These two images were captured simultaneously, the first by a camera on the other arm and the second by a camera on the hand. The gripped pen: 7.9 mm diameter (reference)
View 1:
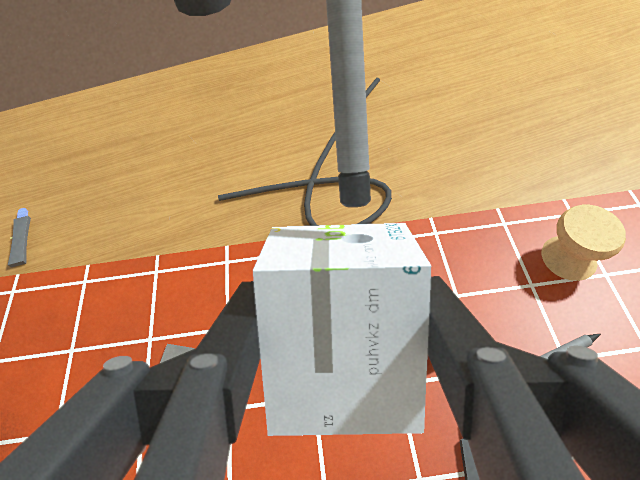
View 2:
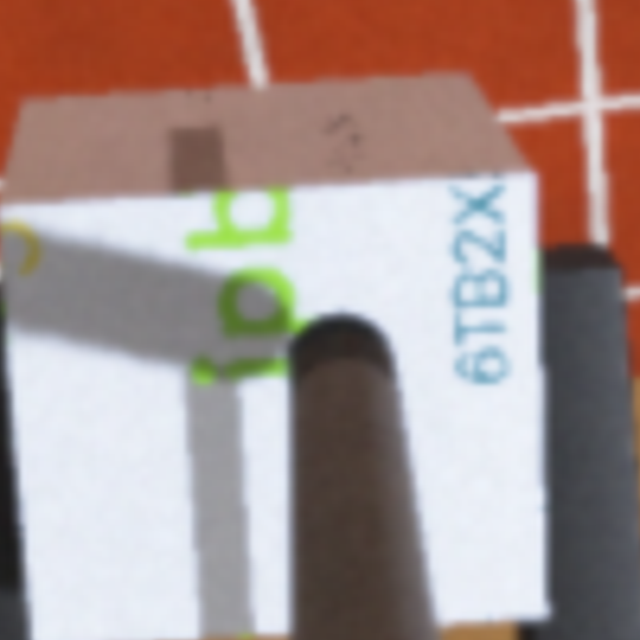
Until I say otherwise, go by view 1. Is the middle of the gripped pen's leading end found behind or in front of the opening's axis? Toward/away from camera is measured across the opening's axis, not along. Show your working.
View 1: leading end at (355, 204), opening at (357, 238)
View 2: leading end at (343, 382), opening at (340, 366)
Let g be the gap along the axis, d the offset away from view 1's camera, and s the offset to the right in view 1
s ≈ -0.4 mm
In view 1 it looks 8.7 mm out along the axis: 0.95 g + 0.31 d = 8.7
In view 2 it looks 1.1 mm out along the axis: 0.27 g - 0.94 d + 0.23 s = 1.1
Solving: g = 8.8 mm, d = 1.2 mm
Final answer: Behind

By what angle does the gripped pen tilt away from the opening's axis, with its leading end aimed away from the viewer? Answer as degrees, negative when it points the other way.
-1

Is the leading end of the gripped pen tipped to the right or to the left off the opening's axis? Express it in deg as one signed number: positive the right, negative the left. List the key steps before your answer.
Leading end at (355, 204)
30 mm back along its center line: (348, 81)
If it were straight, that would be at (354, 80)
The difference has a component of 5.7 px to the left
At about 4.24 px/mm, that's 5.7 / 4.24 = 1.3 mm
Its back end leans asin(1.3 / 30) = 2° that way, so its leading end points to the right
Final answer: 2
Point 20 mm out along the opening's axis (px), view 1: (356, 161)
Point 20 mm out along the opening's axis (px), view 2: (359, 447)
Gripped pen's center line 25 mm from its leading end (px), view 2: (351, 486)
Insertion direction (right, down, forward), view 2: [-0.04, -0.29, 0.96]
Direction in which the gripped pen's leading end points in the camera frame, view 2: [0.01, -0.28, 0.96]
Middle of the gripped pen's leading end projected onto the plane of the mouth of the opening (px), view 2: (335, 350)
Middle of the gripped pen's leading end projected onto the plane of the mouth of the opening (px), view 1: (356, 237)

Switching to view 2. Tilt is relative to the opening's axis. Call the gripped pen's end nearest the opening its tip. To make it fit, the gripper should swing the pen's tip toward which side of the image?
Left
